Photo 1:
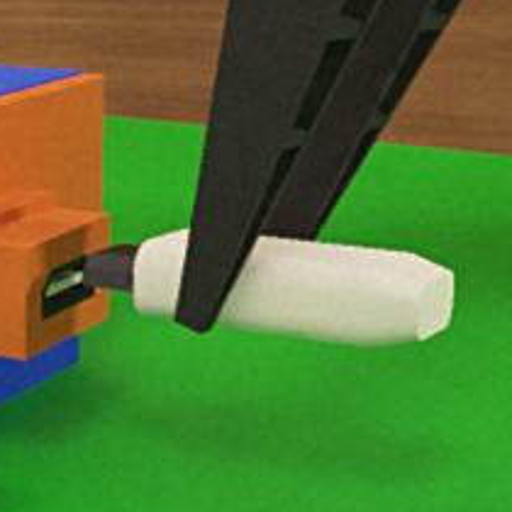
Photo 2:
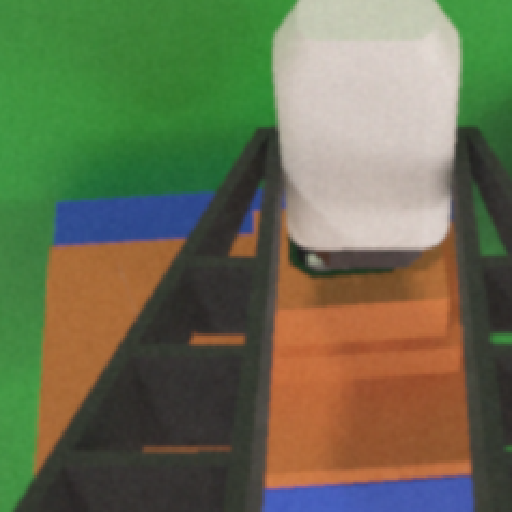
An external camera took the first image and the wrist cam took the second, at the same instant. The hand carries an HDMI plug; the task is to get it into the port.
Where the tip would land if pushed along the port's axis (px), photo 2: x=368, y=281
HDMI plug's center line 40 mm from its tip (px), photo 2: x=366, y=57
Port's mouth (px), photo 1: x=69, y=284
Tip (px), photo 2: x=368, y=254
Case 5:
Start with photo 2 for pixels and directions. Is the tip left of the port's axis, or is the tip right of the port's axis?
Right
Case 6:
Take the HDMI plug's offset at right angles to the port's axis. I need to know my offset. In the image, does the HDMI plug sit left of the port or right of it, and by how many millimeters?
Right of it, 2.6 mm
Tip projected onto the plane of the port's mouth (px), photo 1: x=62, y=257
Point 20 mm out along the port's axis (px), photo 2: x=347, y=168
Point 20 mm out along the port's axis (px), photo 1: x=196, y=302
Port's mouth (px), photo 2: x=349, y=253
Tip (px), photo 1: x=104, y=262
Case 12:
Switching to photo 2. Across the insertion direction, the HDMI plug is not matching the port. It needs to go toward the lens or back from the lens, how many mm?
Back from the lens, 4.5 mm.
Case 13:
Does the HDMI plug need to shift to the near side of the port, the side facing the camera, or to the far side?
far
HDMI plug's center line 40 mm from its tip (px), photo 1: x=382, y=298
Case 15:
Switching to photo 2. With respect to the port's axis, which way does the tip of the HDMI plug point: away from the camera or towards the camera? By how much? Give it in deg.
0°
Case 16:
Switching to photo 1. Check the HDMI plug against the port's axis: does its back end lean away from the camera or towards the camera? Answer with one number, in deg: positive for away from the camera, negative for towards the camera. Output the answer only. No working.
0
